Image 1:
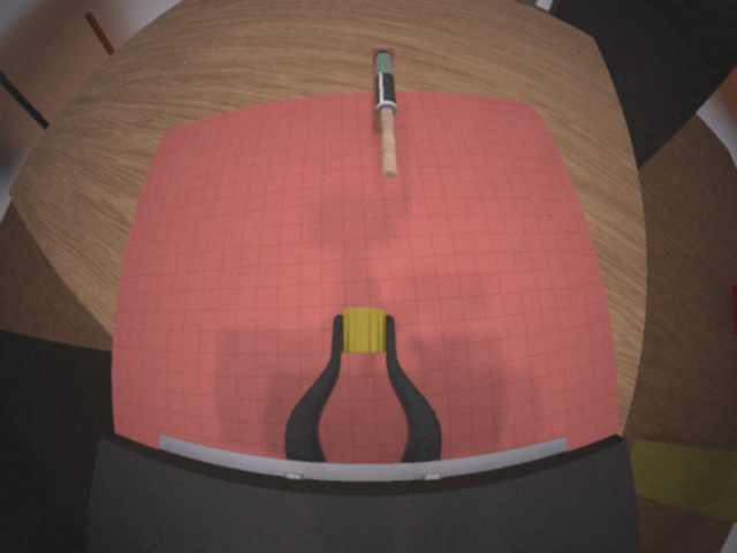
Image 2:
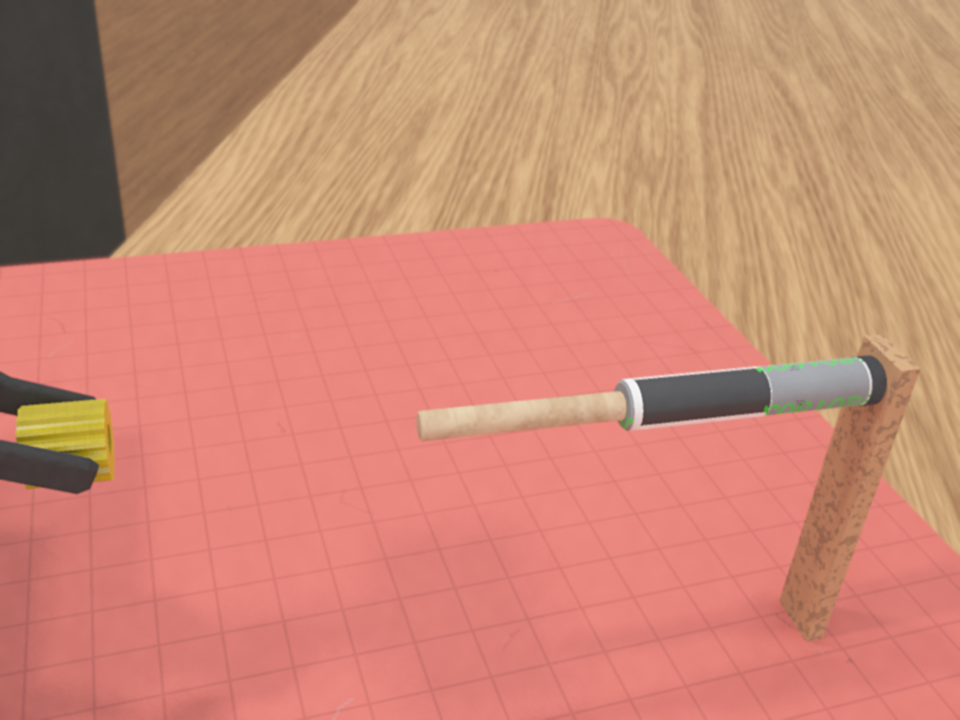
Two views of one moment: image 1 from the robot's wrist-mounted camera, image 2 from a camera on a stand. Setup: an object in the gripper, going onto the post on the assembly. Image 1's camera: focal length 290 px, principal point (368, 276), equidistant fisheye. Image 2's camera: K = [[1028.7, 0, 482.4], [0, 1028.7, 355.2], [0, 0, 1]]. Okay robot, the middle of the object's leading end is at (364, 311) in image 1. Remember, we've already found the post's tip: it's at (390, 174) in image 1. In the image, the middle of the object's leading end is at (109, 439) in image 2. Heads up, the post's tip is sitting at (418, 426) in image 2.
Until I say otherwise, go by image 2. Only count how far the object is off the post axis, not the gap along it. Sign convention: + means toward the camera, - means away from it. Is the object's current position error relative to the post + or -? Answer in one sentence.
The error is -.

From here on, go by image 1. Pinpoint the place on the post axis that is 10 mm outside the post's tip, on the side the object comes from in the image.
(390, 193)

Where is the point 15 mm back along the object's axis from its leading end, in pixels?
(363, 350)

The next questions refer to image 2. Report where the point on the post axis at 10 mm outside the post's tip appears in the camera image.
(369, 431)

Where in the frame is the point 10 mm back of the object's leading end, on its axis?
(55, 445)

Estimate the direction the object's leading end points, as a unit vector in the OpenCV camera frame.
[0.96, -0.08, 0.25]

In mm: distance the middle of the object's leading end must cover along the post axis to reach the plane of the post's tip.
60 mm

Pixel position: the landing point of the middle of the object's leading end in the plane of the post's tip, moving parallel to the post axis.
(407, 410)

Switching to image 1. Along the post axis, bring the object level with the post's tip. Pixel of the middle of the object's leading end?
(365, 179)
